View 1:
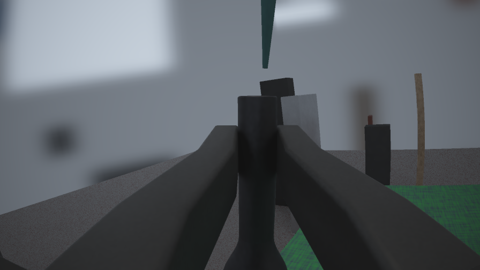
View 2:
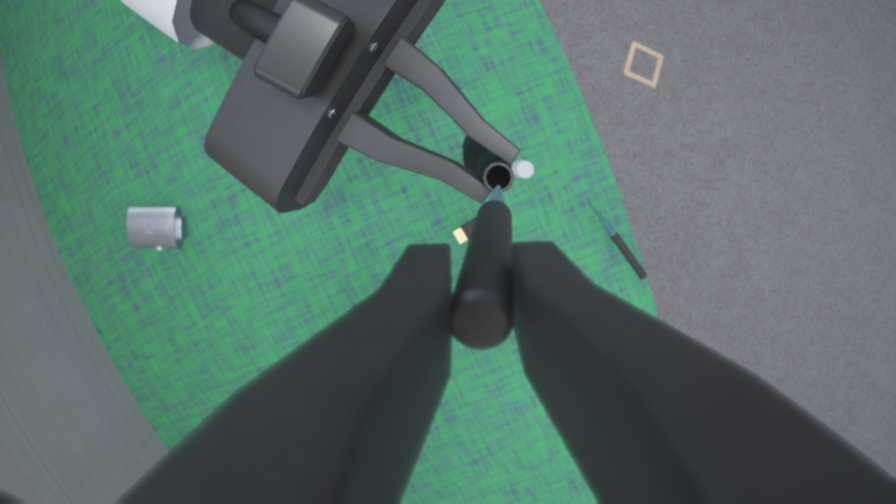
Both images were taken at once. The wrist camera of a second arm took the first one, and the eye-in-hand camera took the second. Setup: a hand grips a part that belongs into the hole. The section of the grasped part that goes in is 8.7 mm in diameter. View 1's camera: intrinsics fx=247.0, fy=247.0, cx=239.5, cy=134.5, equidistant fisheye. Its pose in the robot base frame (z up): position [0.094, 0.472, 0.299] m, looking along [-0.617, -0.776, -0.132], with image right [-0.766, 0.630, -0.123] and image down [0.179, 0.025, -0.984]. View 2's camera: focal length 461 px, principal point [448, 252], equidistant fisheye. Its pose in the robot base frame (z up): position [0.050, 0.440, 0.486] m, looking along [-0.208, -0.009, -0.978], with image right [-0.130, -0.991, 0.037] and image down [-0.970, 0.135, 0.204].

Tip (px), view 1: [265, 68]
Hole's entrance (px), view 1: [257, 96]
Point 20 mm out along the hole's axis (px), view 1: [256, 36]
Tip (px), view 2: [498, 187]
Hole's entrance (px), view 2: [498, 177]
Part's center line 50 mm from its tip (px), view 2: [494, 217]
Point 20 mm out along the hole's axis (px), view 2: [503, 185]
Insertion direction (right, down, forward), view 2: [0.02, -0.30, 0.95]
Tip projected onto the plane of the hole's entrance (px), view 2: [496, 183]
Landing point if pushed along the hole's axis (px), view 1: [265, 96]
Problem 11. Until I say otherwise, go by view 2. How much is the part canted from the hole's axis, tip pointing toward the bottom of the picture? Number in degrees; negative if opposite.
-0.5
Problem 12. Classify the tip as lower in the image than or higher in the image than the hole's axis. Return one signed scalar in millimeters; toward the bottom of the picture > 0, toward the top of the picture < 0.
2.6
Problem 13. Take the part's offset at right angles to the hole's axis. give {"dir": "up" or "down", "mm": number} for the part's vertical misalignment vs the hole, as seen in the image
{"dir": "down", "mm": 2.6}
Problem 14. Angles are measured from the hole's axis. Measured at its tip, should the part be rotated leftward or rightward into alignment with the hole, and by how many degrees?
Leftward, 5.9°
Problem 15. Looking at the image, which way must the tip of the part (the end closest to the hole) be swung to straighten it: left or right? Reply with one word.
left
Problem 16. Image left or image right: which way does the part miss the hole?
Image left
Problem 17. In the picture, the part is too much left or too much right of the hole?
Too much left
